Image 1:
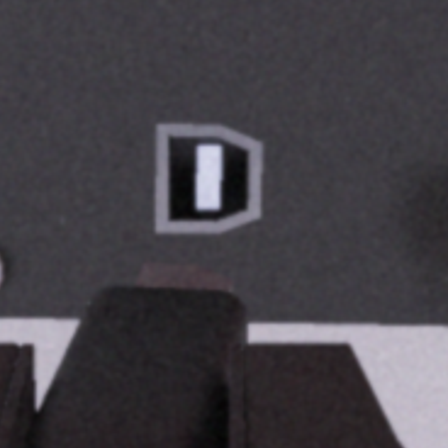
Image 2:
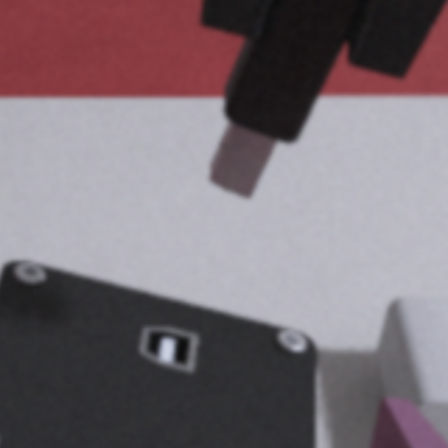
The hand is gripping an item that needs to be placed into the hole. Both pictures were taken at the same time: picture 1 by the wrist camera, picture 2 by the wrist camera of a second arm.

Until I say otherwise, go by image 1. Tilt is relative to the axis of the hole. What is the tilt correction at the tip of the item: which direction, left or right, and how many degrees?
Left, 6°

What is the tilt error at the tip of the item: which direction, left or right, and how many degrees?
Right, 6°

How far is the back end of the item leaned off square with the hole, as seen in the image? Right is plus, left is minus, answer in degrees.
-6°

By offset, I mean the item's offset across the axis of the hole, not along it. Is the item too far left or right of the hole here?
left

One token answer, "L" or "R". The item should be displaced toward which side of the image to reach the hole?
R

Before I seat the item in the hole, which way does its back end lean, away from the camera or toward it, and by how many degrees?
Away from the camera, by 3 degrees.

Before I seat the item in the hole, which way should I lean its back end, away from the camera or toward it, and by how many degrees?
Toward the camera, by 3 degrees.

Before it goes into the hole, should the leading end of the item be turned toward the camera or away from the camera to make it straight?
away

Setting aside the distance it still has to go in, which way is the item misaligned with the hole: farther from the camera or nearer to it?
Farther

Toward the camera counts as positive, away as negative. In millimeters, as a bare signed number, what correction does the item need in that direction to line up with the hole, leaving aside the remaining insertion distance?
1
